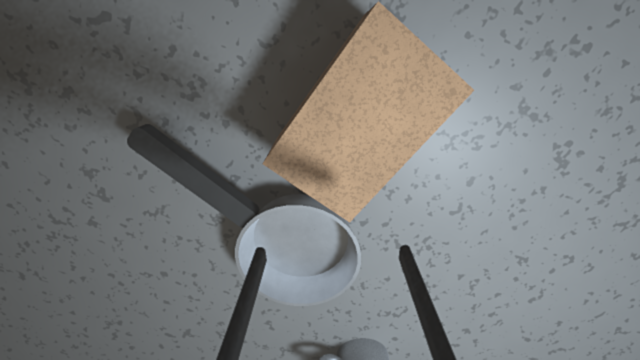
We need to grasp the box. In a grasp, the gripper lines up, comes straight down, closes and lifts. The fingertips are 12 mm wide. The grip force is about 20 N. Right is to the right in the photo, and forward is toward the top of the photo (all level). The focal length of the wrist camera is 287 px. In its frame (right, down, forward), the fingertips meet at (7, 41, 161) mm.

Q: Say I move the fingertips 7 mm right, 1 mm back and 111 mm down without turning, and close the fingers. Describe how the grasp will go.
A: It slips out as the fingers close.

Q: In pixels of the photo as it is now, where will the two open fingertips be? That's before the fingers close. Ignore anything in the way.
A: (297, 176) and (378, 174)

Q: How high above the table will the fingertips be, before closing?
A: 20 mm

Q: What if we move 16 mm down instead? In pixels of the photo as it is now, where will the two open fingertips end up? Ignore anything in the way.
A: (271, 237) and (392, 235)

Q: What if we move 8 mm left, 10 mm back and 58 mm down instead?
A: (272, 215) and (369, 213)

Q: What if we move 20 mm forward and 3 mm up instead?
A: (262, 226) and (404, 224)

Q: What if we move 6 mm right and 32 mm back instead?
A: (280, 296) and (402, 295)

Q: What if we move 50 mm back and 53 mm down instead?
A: (284, 261) and (376, 259)

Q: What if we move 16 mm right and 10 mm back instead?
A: (294, 268) and (423, 266)

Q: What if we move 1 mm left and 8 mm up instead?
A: (261, 263) and (399, 262)

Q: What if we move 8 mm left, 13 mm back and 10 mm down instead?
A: (257, 260) and (378, 258)
